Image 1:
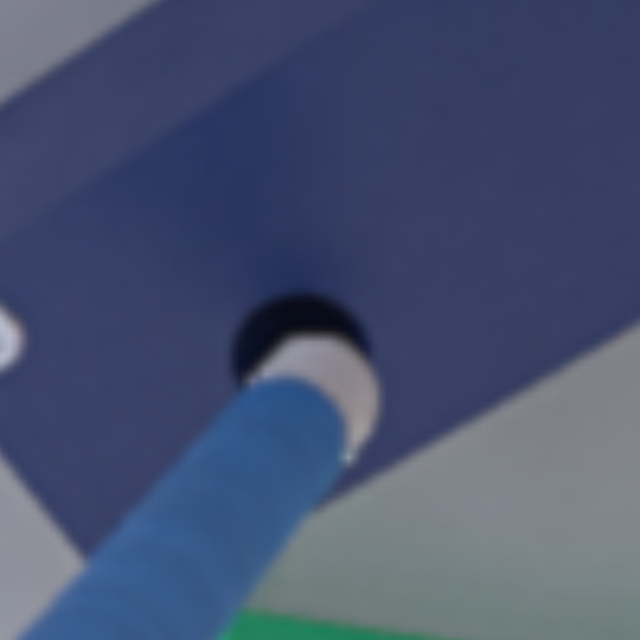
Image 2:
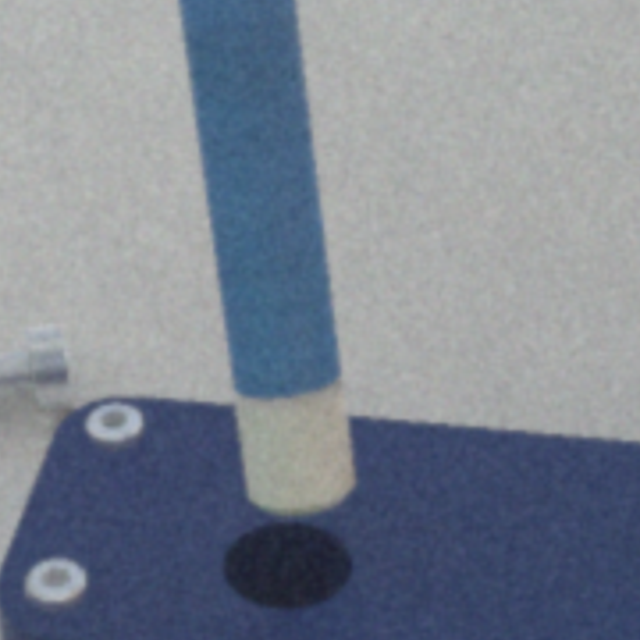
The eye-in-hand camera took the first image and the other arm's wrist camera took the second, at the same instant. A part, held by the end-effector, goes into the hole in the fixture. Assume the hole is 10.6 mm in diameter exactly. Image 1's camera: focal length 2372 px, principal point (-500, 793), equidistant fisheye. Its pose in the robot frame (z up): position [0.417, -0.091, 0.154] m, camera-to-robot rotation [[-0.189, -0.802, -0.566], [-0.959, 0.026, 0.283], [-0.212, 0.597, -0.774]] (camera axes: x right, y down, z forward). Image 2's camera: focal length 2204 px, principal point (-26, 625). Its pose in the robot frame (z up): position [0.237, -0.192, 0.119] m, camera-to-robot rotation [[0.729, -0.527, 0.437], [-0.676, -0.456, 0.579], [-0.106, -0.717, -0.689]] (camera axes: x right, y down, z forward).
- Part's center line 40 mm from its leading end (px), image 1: (158, 595)

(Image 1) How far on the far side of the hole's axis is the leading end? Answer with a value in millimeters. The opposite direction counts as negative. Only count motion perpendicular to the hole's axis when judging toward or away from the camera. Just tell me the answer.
-0.7

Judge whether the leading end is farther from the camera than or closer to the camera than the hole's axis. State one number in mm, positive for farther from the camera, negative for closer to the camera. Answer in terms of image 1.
-0.7
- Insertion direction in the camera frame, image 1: [0.21, -0.60, 0.77]
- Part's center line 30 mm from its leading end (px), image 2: (253, 129)
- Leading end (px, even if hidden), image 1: (322, 391)

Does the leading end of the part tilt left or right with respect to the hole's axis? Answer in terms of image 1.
Right

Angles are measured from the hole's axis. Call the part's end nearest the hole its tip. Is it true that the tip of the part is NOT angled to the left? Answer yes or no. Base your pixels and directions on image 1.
yes
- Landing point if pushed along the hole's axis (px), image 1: (314, 347)
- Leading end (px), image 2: (303, 499)
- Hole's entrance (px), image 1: (301, 357)
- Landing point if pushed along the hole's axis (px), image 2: (303, 565)
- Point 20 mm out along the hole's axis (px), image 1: (323, 491)
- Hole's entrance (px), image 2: (287, 564)
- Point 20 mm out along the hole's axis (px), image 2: (285, 371)

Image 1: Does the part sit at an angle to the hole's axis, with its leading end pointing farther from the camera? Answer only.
Yes

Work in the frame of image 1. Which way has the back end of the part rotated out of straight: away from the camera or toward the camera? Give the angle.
Toward the camera, 13°
